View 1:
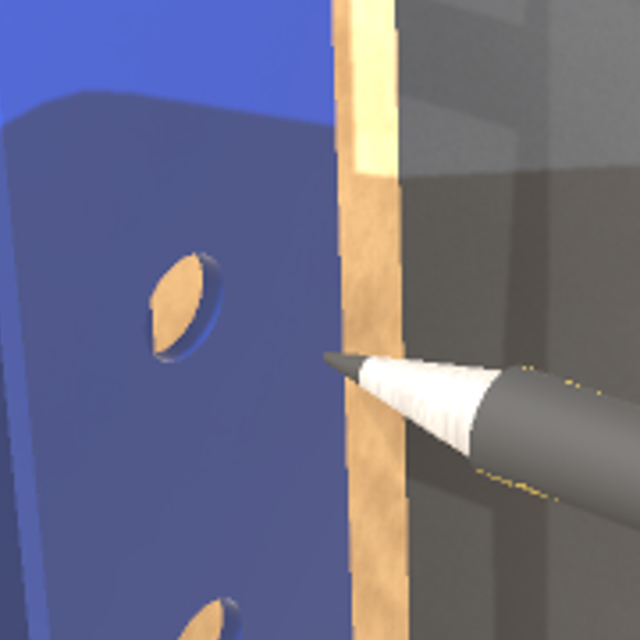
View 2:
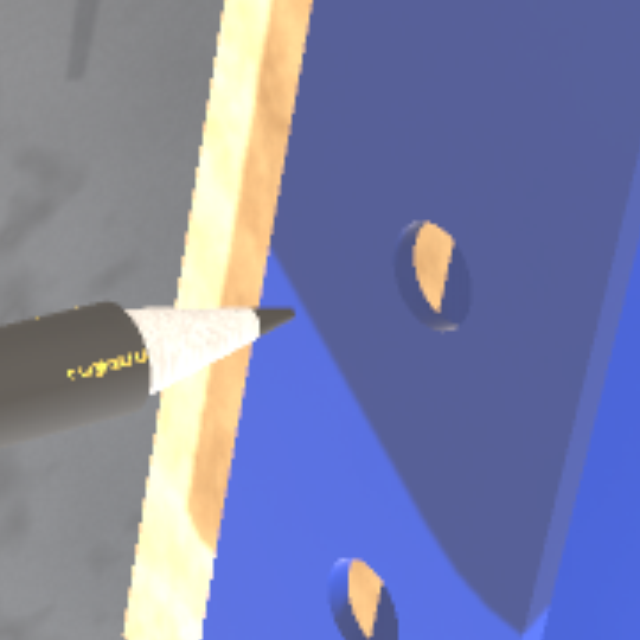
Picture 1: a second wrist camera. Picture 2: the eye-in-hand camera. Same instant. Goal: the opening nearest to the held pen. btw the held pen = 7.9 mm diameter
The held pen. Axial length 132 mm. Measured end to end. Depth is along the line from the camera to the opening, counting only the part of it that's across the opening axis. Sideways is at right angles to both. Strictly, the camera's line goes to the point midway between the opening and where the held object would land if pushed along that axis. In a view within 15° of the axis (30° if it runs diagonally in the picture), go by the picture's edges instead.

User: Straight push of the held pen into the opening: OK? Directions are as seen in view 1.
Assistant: Yes. It's lined up and straight, so slide it straight in.
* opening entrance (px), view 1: (185, 308)
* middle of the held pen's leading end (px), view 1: (326, 356)
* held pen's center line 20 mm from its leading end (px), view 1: (556, 439)
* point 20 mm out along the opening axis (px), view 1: (401, 386)
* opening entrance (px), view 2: (431, 276)
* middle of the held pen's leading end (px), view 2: (291, 312)
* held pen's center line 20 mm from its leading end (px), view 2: (63, 370)
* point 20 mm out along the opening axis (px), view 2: (218, 329)
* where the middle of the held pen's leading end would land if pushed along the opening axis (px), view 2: (430, 278)
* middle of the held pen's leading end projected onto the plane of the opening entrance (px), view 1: (185, 305)
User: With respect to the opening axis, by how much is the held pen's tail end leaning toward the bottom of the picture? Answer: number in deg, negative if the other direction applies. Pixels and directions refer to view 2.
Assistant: 0
